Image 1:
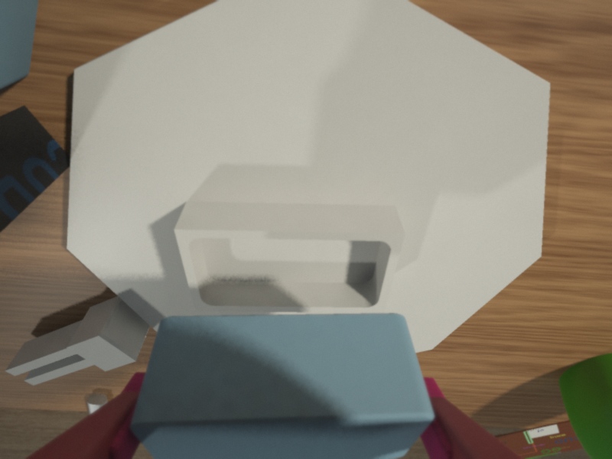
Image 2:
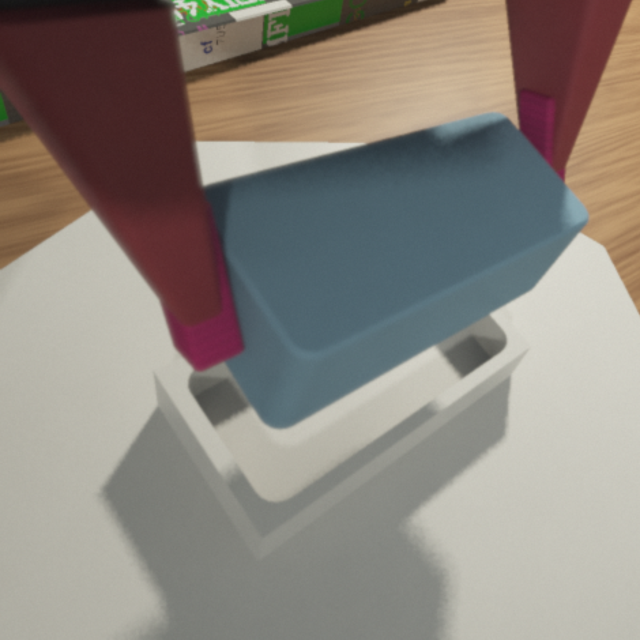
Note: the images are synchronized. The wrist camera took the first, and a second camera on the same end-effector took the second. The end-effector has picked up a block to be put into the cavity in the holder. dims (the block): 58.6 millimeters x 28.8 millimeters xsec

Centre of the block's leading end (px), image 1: (285, 344)
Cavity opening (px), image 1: (290, 275)
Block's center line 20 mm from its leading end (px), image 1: (285, 427)
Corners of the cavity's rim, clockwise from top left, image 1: (186, 237), (393, 241), (377, 307), (202, 305)
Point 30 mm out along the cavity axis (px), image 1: (287, 361)
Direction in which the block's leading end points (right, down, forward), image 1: [-0.05, -0.68, 0.73]
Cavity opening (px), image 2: (367, 357)
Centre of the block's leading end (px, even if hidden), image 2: (384, 285)
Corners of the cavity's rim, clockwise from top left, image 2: (178, 375), (433, 250), (514, 342), (269, 512)
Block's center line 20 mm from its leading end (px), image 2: (419, 218)
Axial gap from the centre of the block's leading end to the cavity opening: 0.0255 m
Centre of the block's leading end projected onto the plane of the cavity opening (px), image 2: (361, 355)
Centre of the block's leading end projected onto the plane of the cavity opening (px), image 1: (288, 273)

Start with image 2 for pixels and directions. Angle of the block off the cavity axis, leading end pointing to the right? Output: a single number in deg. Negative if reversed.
-5

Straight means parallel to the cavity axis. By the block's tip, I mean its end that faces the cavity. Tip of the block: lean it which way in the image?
Right

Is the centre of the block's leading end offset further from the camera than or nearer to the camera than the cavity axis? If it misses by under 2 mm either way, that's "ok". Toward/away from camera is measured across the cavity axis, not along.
ok

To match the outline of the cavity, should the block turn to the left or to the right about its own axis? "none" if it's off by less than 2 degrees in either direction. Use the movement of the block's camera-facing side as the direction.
none
